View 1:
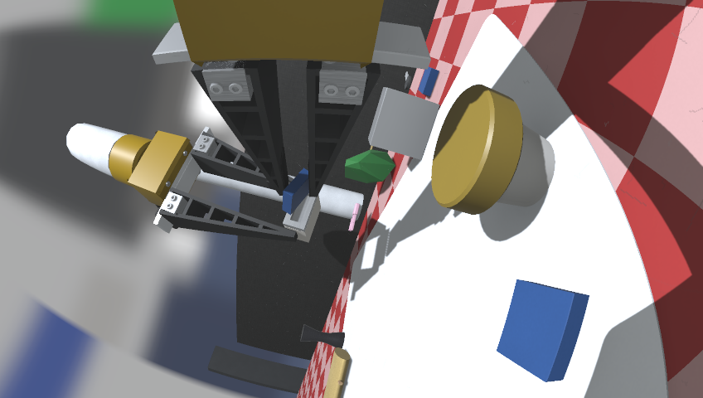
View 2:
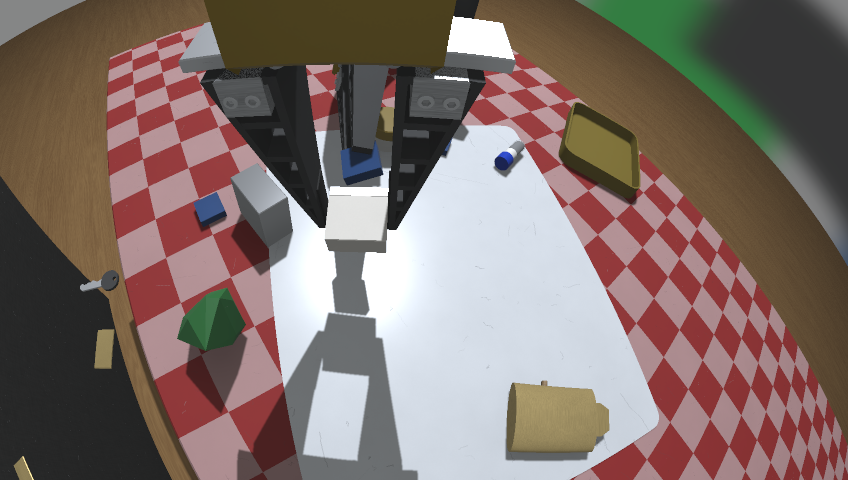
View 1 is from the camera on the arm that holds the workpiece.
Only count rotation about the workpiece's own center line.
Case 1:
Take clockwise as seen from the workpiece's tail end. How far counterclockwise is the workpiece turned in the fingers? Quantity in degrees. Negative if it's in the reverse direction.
-30
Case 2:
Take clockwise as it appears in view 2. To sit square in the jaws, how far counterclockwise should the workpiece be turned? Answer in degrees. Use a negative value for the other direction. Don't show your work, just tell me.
-30
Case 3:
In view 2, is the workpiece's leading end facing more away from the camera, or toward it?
toward
